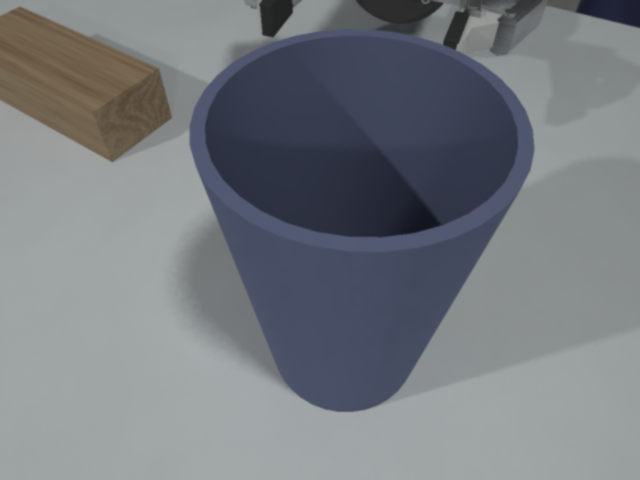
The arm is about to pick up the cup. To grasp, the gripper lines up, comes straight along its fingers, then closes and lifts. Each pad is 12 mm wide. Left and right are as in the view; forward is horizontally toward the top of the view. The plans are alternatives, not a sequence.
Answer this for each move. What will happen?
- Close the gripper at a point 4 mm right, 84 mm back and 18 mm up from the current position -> It slips out as the fingers close.
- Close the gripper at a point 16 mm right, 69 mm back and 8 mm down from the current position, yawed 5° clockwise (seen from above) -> The fingers miss it, and close on air.
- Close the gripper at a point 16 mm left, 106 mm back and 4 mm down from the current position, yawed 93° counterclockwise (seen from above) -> It's held firmly, and lifts cleanly.
